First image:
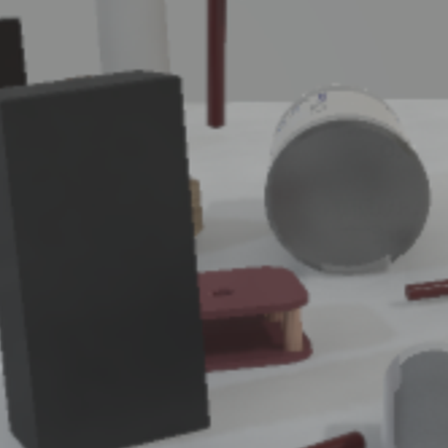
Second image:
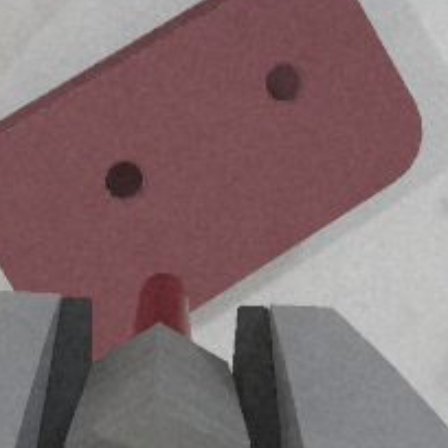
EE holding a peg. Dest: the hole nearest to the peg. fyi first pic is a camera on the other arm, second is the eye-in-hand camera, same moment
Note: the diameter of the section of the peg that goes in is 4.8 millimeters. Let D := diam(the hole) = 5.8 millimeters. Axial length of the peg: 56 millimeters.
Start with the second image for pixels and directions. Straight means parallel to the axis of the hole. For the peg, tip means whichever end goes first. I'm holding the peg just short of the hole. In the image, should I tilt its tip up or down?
Up
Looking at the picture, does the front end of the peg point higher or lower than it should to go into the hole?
lower
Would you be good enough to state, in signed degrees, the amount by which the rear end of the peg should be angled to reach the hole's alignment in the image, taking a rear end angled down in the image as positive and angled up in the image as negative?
+10°
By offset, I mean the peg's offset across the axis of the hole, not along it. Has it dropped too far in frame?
Yes
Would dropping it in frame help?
No
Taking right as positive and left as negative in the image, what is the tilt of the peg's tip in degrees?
9°
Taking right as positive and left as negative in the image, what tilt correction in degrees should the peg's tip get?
-9°
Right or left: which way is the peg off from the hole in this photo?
It's off to the left.
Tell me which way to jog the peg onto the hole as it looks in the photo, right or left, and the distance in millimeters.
Right, 1.4 millimeters
